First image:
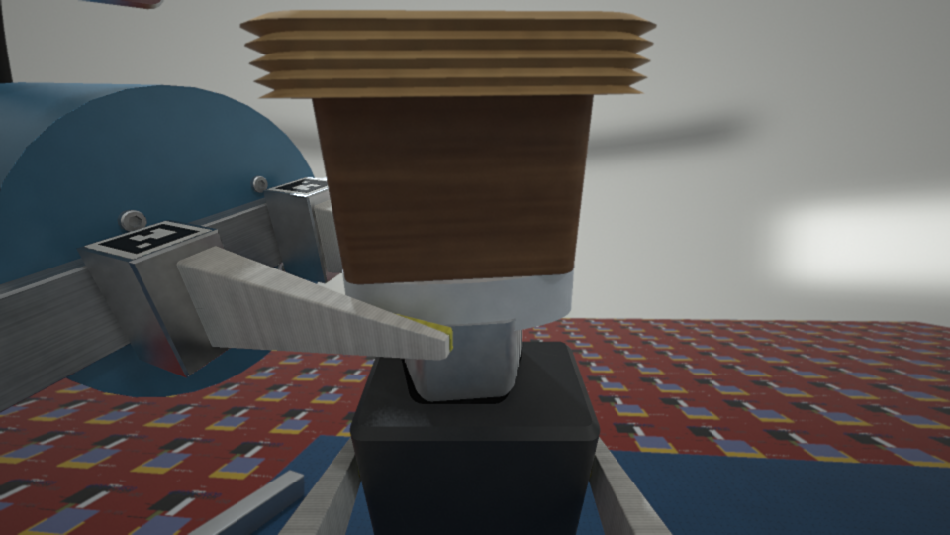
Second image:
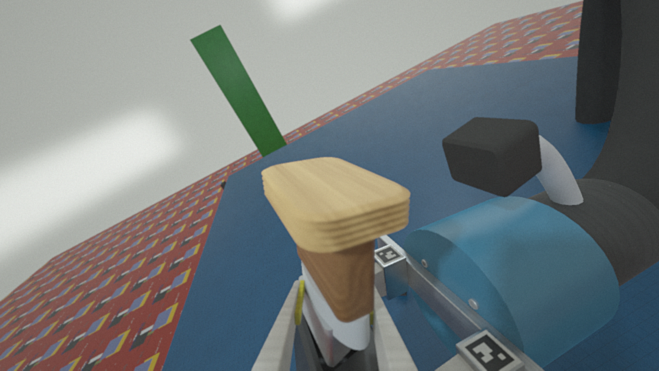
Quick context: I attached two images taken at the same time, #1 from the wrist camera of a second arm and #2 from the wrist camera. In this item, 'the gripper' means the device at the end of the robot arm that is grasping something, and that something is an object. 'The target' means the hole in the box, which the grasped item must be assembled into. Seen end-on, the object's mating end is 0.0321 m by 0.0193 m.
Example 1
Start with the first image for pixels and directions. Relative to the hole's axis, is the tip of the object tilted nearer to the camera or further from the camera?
Nearer
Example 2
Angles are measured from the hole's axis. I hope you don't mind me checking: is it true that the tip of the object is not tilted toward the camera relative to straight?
No
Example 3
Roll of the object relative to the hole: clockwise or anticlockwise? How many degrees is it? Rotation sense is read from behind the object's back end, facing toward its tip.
5.0° anticlockwise
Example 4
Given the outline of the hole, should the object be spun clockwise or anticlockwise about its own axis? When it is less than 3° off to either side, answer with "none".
Clockwise
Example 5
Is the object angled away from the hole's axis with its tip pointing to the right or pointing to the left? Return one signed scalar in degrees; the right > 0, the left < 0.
+0.6
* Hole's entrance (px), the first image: (460, 372)
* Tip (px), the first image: (464, 371)
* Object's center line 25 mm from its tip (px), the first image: (461, 282)
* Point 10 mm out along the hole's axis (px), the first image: (459, 340)
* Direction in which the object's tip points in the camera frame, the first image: [0.01, 0.91, 0.42]
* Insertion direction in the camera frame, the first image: [0.00, 0.89, 0.46]
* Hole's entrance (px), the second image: (333, 331)
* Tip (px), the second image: (333, 327)
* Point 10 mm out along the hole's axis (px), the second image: (333, 313)
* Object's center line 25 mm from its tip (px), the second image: (330, 283)
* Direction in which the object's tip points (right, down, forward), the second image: [0.05, 0.94, 0.34]
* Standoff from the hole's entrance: 1 mm
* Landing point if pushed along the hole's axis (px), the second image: (333, 329)
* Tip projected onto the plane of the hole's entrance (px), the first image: (464, 373)
